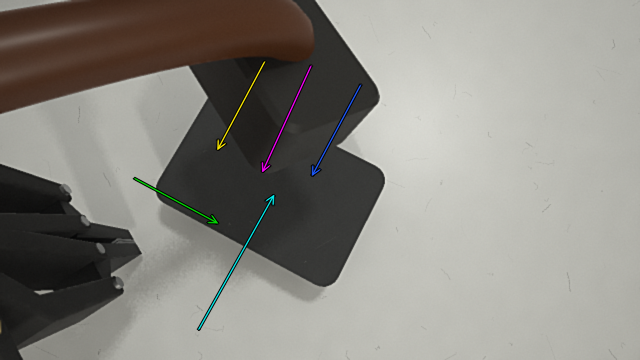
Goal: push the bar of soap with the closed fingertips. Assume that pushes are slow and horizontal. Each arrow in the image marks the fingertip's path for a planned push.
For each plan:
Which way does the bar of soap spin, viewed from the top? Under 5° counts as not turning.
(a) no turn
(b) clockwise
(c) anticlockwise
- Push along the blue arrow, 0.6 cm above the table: b
